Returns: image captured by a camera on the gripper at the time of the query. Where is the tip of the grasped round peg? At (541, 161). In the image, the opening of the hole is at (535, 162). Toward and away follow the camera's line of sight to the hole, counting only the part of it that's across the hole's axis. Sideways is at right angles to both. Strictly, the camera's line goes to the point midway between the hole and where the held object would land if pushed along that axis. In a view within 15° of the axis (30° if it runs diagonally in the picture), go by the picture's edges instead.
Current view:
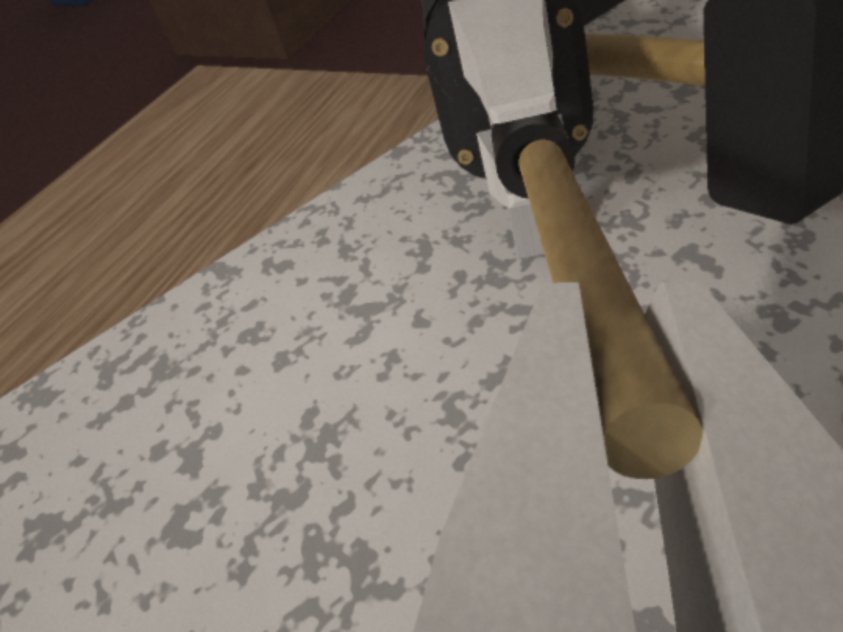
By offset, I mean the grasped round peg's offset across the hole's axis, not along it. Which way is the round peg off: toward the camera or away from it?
Toward the camera, 4 mm.
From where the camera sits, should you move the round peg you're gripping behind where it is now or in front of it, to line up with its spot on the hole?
Behind
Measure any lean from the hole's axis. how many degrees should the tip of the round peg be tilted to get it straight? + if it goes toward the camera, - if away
+2°
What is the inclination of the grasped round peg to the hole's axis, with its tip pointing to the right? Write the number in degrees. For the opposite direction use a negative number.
-1
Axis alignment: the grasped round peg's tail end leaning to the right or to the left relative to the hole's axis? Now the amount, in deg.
Right, 1°
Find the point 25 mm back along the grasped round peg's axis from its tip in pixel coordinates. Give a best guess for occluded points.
(560, 210)
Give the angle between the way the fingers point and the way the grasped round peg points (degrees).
28°
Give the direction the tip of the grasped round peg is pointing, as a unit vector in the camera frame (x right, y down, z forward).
[-0.01, -0.47, 0.88]
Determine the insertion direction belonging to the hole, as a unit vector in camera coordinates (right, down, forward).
[0.00, -0.51, 0.86]
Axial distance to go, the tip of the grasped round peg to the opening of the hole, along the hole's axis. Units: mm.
11 mm
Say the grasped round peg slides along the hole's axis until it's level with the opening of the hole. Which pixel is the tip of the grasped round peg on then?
(535, 143)
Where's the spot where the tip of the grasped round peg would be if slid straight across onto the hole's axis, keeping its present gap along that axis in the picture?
(541, 181)
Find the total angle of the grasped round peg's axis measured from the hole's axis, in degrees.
2°
